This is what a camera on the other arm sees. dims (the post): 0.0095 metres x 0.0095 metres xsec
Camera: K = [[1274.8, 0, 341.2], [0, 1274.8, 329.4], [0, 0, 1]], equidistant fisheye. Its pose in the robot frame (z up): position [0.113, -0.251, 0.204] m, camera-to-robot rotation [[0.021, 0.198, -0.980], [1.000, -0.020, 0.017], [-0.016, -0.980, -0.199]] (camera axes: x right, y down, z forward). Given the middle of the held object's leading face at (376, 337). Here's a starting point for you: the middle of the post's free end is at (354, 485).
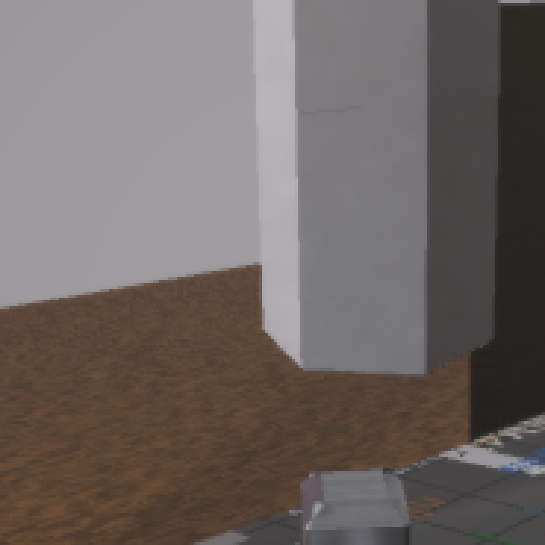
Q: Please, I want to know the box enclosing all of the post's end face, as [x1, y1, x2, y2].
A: [309, 464, 401, 507]
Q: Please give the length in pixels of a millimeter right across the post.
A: 11.0
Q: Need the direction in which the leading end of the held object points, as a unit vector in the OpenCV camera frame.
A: [0.01, 0.94, 0.35]
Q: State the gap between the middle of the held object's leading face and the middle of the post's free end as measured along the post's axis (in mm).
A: 12.8
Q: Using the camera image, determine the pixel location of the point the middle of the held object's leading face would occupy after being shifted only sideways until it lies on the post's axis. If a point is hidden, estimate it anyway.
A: (352, 354)
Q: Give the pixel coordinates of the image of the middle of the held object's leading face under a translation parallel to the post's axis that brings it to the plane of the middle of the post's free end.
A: (377, 464)
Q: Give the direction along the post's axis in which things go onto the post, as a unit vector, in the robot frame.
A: [-0.15, 0.00, -0.99]
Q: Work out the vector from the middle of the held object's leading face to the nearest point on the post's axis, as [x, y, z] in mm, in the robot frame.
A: [4.1, -2.3, -0.6]
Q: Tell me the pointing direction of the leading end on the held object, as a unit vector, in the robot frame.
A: [-0.15, 0.00, -0.99]
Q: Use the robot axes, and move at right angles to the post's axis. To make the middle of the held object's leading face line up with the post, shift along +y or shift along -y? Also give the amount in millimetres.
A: 2.3 mm -y
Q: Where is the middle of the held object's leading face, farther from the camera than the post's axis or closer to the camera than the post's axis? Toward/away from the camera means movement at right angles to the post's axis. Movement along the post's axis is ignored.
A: Farther
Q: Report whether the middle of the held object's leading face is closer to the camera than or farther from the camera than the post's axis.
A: Farther
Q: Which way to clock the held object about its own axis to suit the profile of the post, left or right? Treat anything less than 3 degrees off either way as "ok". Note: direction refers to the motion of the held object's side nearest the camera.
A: Right
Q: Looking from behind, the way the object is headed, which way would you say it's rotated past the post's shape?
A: Clockwise.
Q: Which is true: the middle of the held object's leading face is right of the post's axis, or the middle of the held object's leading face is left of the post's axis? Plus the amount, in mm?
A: 2.1 mm right
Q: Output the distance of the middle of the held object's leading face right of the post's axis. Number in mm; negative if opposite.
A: 2.1
